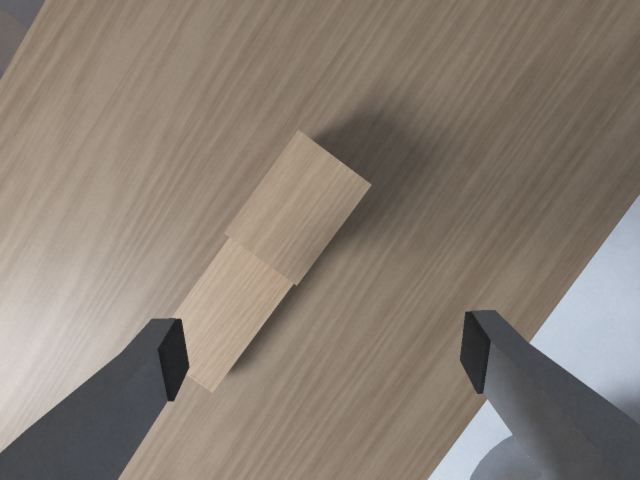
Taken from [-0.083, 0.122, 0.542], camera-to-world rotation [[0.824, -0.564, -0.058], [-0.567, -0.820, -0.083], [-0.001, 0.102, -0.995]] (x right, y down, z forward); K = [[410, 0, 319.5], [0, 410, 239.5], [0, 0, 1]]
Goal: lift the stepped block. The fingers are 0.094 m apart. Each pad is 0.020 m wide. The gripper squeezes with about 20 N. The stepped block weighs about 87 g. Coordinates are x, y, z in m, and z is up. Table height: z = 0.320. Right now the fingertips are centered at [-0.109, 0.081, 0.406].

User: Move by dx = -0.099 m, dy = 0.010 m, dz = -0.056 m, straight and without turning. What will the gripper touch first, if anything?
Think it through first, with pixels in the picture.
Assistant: Path of the gripper's tip: [323, 339] to [144, 395]
Height above the table: 0.086 m to 0.030 m
Nothing is in the way.
Answer: Nothing
